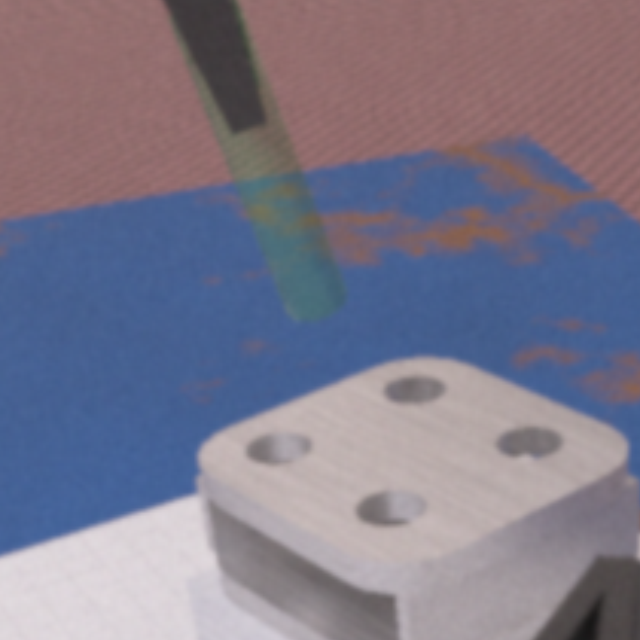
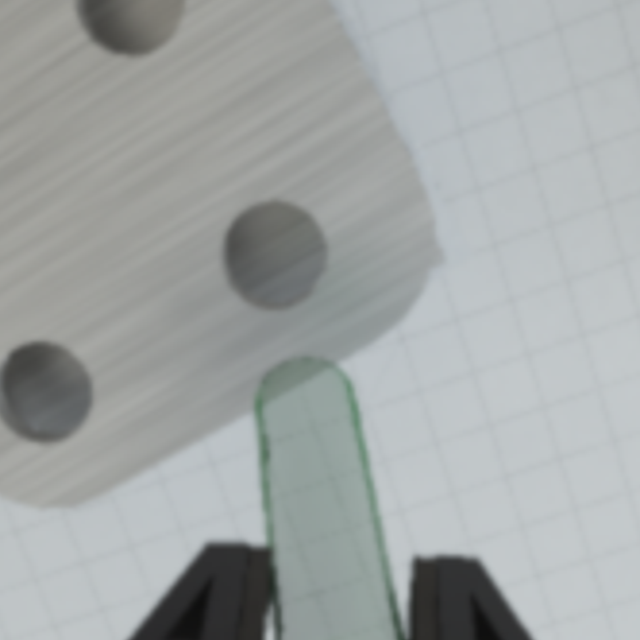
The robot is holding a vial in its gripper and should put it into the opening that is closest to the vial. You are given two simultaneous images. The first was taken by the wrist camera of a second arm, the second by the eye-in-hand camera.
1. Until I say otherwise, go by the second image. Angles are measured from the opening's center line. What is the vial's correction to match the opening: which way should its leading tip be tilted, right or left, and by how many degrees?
Right, 6 degrees
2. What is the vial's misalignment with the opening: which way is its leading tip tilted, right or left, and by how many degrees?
Left, 6 degrees
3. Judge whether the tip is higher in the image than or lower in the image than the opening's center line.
Lower
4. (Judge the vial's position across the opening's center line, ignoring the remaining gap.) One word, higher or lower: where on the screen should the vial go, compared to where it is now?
higher
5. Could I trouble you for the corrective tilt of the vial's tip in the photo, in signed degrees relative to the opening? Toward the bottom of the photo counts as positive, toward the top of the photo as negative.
+13°
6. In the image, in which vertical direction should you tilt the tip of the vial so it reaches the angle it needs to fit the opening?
Down
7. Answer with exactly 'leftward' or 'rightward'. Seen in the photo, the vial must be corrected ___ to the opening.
leftward
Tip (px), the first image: (318, 305)
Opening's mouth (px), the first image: (391, 508)
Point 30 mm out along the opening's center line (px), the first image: (375, 358)
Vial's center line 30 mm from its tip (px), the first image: (255, 142)
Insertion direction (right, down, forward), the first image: [0.04, 0.82, 0.58]
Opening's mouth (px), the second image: (274, 255)
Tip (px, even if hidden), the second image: (304, 400)
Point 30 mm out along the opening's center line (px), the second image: (261, 291)
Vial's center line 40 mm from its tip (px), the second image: (334, 608)
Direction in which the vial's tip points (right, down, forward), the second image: [-0.01, -0.56, 0.83]
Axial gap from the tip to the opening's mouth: 43.4 mm
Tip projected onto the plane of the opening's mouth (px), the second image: (315, 329)
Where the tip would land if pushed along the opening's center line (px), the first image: (345, 529)
